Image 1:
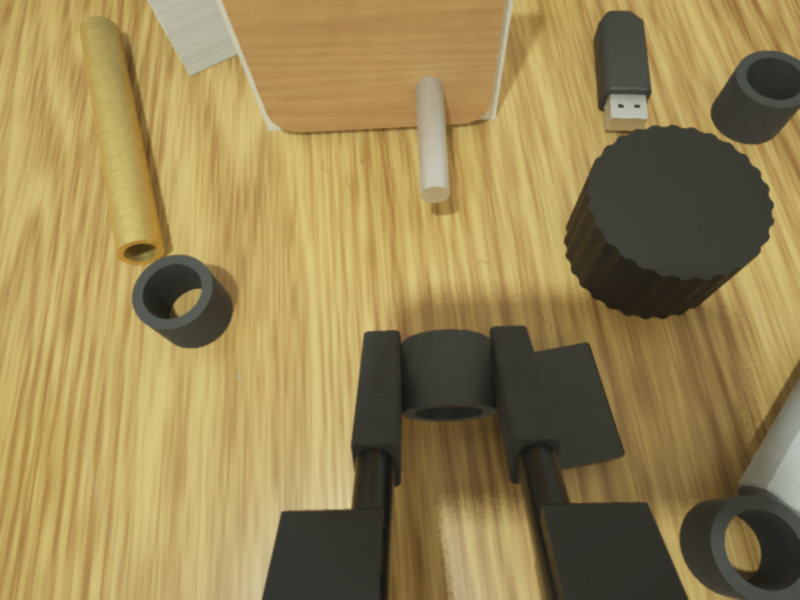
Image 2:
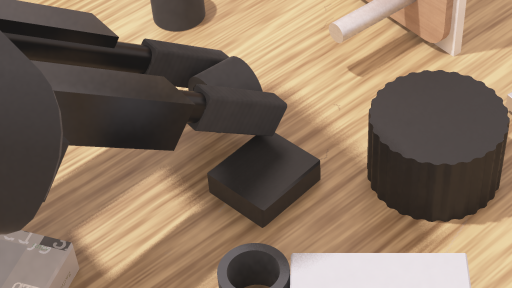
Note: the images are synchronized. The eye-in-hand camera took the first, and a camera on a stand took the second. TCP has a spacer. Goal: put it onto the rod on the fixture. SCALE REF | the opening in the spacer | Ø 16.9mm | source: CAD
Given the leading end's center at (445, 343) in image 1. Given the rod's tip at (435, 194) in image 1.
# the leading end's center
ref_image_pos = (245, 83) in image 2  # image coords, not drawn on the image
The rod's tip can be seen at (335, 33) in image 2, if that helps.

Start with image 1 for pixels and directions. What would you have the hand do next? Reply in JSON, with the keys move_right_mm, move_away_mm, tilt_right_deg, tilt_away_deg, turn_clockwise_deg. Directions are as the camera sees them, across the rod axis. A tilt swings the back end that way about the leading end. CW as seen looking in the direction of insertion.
{"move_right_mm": -0.7, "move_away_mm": 0.3, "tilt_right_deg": 0, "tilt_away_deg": 0, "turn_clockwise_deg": 0}
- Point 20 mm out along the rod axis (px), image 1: (438, 257)
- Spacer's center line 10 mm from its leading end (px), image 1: (447, 381)
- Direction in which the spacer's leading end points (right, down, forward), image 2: [0.79, -0.46, 0.40]
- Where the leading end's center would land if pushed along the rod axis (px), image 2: (337, 33)
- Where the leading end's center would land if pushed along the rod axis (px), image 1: (437, 194)
